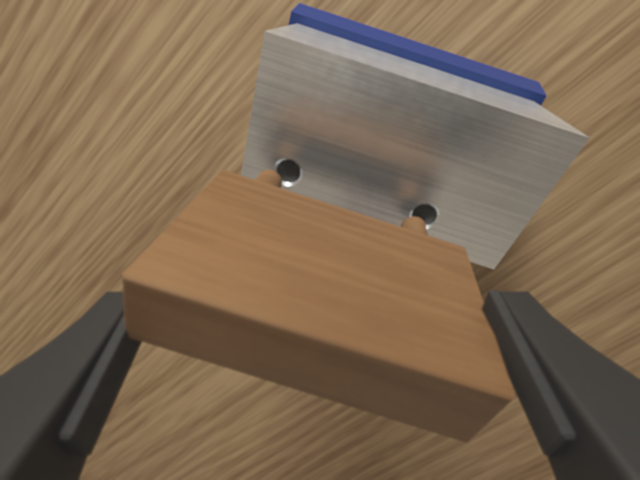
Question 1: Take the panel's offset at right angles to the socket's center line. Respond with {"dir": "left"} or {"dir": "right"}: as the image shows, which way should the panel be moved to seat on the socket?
{"dir": "right"}

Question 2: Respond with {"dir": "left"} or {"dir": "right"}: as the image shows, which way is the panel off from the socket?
{"dir": "left"}

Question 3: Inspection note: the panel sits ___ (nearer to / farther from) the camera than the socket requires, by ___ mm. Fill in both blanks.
Farther from, 1 mm

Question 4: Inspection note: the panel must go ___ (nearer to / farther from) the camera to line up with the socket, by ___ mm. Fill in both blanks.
Nearer to, 1 mm

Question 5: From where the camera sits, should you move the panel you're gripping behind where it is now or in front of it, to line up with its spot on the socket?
In front

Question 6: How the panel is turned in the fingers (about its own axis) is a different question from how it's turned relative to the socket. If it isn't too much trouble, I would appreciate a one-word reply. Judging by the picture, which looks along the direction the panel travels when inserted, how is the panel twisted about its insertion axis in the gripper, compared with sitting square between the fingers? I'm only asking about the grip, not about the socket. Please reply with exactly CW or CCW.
CW
